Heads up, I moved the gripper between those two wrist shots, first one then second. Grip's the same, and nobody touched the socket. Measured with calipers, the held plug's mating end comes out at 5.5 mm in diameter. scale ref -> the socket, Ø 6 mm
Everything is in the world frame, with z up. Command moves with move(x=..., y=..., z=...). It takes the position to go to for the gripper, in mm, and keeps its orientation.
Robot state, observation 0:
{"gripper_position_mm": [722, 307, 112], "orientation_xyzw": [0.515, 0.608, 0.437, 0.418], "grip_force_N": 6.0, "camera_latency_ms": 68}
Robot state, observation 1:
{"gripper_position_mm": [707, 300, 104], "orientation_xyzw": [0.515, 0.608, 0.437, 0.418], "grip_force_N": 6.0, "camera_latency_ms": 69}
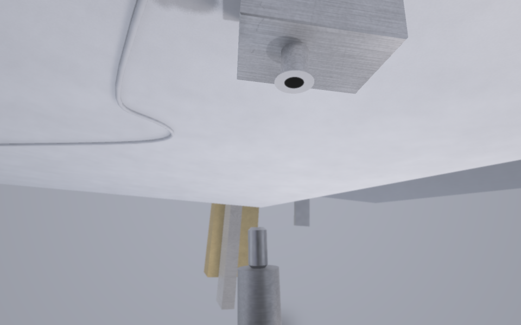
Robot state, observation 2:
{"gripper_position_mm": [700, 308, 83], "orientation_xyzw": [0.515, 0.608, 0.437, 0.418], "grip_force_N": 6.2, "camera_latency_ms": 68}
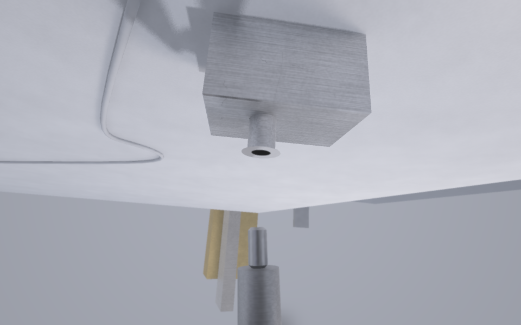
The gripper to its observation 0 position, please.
move(x=722, y=307, z=112)
